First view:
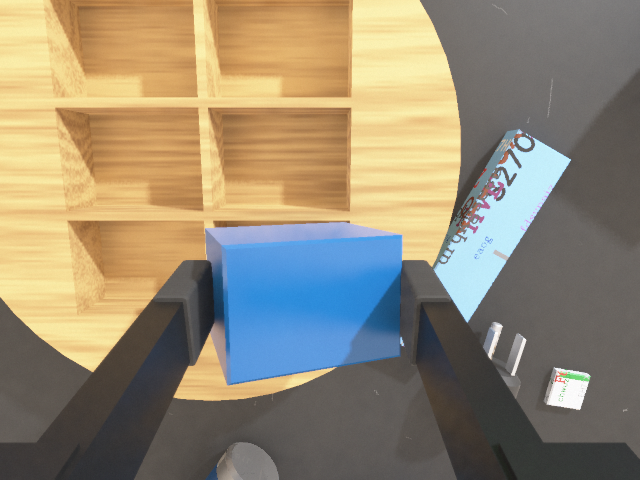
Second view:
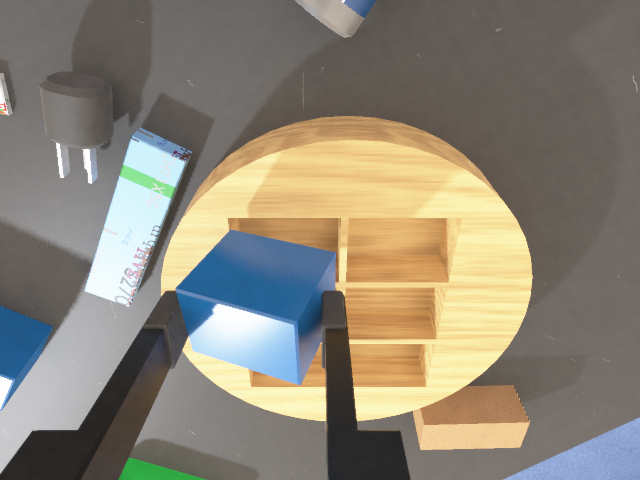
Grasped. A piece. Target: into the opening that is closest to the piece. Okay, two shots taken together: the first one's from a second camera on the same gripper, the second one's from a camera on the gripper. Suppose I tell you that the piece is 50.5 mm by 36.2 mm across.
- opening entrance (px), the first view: (282, 268)
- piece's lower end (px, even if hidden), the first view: (278, 274)
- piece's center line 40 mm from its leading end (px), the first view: (316, 303)
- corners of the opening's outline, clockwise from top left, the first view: (213, 220), (350, 220), (348, 315), (217, 315)
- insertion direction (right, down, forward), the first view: [0.00, -0.18, 0.98]
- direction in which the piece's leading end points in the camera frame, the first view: [-0.35, -0.12, 0.93]
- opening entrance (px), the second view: (286, 251)
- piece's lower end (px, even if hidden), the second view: (284, 270)
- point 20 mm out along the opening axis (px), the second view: (283, 277)
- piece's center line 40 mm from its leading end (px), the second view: (242, 332)
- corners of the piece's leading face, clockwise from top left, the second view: (233, 230), (334, 252), (333, 309), (242, 285)
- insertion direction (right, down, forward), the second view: [0.00, -0.55, 0.83]
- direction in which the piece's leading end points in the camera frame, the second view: [0.35, -0.56, 0.75]
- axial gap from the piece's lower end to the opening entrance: 13 mm
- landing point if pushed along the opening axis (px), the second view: (286, 253)
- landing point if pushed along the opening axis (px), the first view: (282, 265)
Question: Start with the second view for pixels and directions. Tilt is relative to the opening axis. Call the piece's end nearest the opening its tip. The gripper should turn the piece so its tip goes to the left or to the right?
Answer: So the tip goes to the left.
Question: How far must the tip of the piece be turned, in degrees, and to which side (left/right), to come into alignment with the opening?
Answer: 20 degrees, left
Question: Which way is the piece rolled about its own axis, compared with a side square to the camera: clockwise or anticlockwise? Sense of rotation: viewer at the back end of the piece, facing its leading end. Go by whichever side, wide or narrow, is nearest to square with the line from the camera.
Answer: anticlockwise
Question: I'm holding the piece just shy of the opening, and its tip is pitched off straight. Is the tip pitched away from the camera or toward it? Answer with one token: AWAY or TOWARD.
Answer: TOWARD
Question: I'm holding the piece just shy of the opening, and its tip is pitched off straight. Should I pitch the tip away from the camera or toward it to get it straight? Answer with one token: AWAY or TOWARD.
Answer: AWAY
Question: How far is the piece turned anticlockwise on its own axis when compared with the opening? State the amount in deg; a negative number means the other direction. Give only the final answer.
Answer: 0
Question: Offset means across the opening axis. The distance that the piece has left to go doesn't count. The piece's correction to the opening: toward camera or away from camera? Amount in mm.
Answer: Toward camera, 1 mm.
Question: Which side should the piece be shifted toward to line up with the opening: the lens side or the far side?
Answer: the lens side
